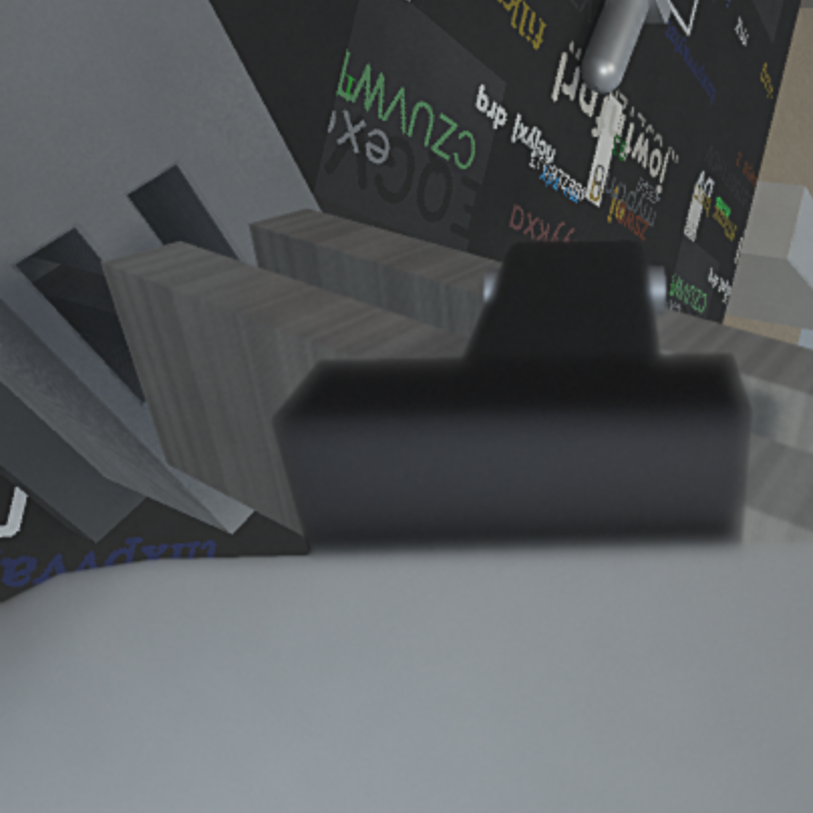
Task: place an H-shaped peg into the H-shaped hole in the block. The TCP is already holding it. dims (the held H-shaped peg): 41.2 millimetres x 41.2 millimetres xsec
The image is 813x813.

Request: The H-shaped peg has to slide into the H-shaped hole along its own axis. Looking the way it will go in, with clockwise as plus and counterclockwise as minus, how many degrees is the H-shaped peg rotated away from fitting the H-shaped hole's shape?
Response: +19°

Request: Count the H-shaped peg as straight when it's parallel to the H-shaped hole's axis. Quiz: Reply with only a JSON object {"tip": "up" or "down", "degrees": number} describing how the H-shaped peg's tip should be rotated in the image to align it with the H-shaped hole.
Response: {"tip": "down", "degrees": 4}

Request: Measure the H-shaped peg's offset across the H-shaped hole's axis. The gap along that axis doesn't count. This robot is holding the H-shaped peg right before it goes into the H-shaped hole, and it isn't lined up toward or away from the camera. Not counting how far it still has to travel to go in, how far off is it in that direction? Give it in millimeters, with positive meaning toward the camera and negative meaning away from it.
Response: +11.3 mm

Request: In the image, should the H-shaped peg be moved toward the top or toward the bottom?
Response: Top

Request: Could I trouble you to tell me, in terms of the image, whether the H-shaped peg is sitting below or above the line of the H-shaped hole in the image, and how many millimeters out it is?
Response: Below, 5.4 mm

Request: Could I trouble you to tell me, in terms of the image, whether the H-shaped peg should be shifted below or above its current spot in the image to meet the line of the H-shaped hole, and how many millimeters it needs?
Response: Above, 5.4 mm

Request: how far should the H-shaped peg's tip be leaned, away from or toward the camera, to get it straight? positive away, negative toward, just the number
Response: +2°
